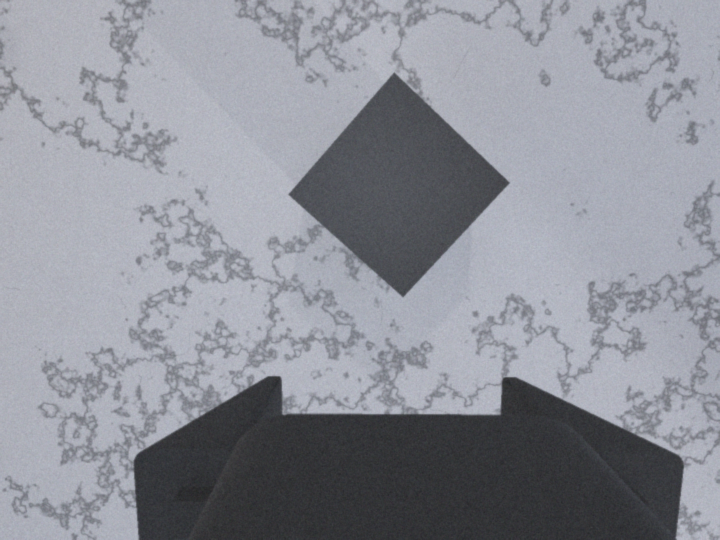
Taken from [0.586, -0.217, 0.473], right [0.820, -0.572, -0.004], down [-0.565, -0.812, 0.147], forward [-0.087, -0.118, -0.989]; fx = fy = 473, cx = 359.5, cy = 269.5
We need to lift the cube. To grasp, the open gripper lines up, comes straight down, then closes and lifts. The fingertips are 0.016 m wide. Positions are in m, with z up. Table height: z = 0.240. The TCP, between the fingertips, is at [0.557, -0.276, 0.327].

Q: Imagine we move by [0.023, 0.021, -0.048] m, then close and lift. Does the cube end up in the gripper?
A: No

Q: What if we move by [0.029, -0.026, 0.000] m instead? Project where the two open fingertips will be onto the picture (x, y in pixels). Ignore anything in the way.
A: [400, 414] and [618, 415]

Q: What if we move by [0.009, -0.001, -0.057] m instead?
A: [321, 336] and [482, 337]

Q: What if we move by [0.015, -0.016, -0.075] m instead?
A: [353, 343] and [500, 344]

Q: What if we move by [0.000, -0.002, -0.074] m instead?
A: [310, 338] and [458, 339]

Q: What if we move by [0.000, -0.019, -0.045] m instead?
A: [326, 390] and [494, 390]

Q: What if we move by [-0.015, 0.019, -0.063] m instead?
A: [254, 326] and [411, 327]

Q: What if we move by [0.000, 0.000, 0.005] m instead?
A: [279, 405] and [505, 406]
